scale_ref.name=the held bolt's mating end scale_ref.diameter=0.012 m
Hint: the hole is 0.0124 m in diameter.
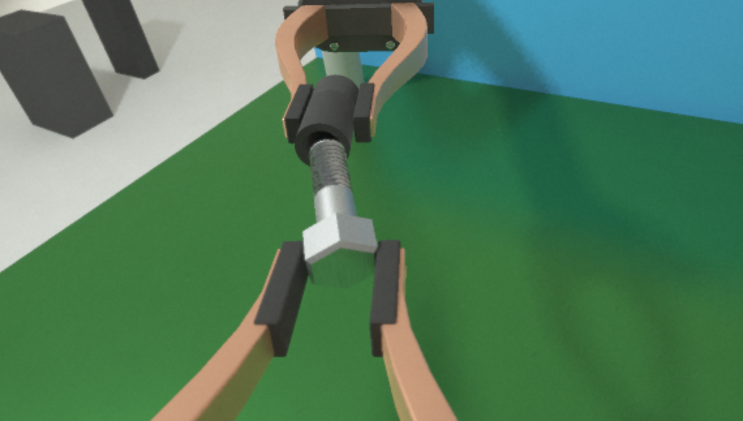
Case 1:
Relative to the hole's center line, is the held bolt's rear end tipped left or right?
right
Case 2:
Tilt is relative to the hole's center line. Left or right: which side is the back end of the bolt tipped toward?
Right
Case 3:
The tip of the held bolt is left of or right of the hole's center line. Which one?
right
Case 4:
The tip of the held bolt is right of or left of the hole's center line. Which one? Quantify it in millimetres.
2 mm right
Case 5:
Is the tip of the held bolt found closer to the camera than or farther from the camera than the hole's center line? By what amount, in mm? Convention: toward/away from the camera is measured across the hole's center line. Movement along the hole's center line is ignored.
6 mm closer
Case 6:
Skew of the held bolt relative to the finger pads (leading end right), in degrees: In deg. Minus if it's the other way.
-13
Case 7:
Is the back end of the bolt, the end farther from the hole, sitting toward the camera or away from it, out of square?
Away from it
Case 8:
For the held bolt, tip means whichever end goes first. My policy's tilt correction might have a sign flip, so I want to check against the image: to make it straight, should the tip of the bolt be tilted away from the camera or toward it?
The tip should be tilted away from the camera.
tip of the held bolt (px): (327, 152)
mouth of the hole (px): (322, 147)
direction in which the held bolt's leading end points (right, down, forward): [-0.20, -0.66, 0.72]
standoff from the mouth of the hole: 11 mm
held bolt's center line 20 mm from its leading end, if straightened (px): (317, 189)
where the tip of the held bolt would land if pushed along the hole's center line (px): (331, 135)
